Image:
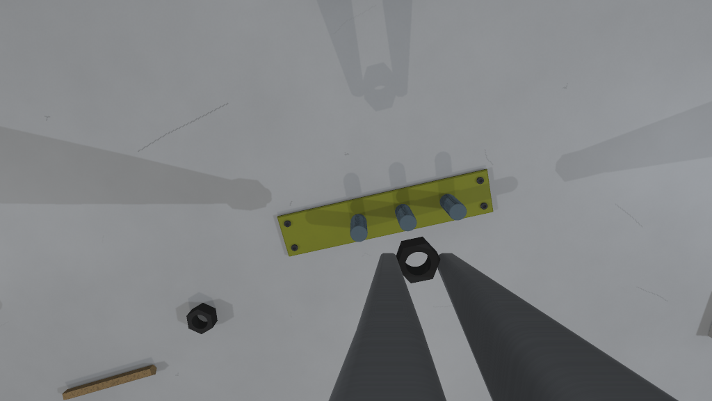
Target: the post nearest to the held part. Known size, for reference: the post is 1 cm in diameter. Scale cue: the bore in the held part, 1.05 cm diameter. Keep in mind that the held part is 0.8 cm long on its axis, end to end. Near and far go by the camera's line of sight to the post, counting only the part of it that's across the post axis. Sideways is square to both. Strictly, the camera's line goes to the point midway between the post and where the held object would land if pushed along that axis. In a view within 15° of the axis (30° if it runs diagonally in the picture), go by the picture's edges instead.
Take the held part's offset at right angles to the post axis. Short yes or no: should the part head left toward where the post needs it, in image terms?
No
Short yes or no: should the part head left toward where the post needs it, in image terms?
No
